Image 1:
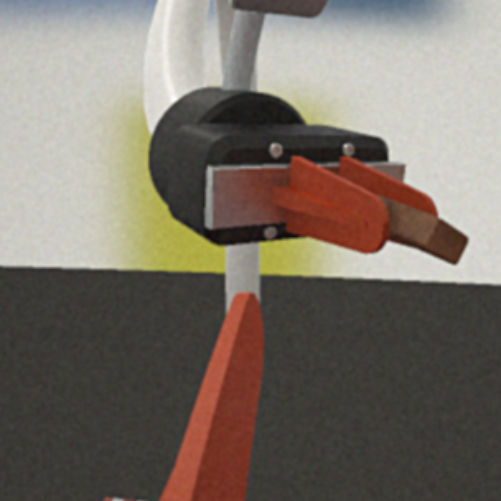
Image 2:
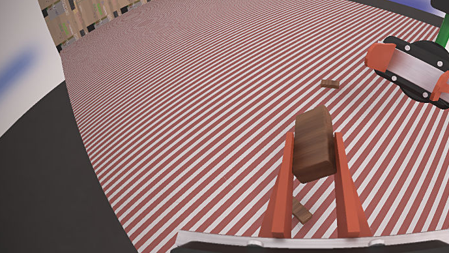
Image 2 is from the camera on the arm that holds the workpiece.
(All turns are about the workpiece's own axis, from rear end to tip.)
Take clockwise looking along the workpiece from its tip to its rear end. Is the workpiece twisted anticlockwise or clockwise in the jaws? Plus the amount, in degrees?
Clockwise, 27°
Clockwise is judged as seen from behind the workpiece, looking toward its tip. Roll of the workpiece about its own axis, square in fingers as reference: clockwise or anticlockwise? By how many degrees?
Anticlockwise, 27°
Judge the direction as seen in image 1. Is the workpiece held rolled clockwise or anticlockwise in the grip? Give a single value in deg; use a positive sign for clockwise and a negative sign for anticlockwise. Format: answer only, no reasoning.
27
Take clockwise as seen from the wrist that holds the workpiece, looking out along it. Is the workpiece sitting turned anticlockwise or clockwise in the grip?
Anticlockwise
